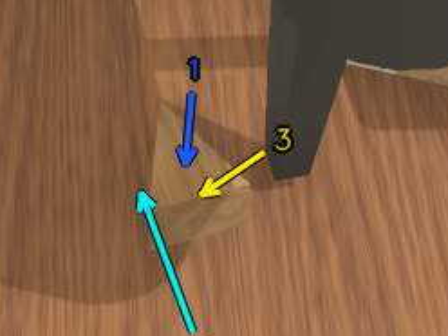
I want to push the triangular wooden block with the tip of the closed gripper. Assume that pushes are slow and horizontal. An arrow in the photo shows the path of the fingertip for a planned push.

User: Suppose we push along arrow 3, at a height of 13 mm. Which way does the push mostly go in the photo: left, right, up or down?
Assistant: left

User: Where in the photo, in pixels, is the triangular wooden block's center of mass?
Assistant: (185, 185)

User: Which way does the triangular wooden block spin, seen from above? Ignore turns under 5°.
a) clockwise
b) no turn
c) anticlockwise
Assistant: a
